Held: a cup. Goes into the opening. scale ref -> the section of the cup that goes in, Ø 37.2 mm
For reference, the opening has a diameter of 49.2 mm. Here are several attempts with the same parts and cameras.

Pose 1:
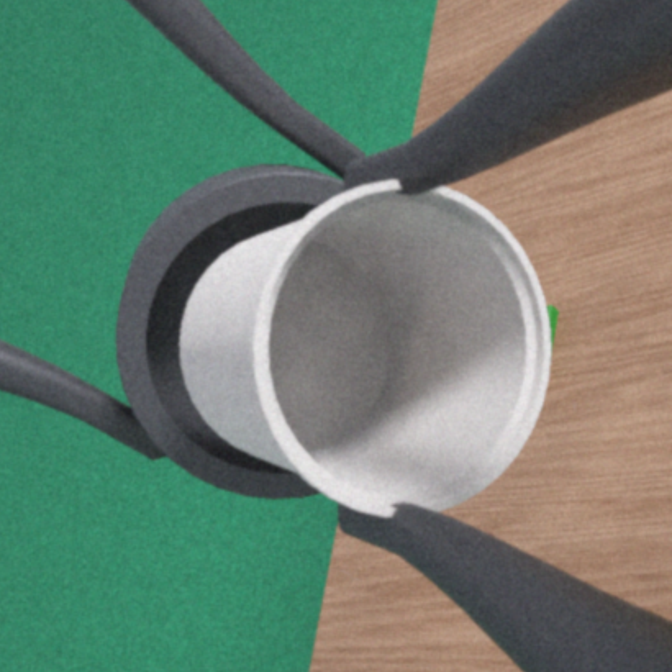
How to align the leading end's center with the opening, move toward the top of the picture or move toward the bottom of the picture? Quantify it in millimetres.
down, 2 mm
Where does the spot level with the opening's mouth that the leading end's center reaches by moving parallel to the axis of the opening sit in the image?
[282, 328]

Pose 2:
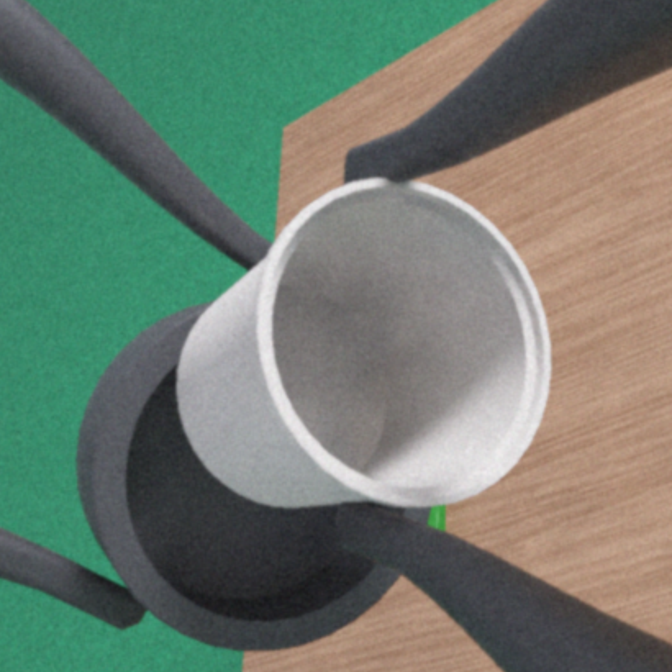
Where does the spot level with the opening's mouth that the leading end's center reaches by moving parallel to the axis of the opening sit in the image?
[280, 389]
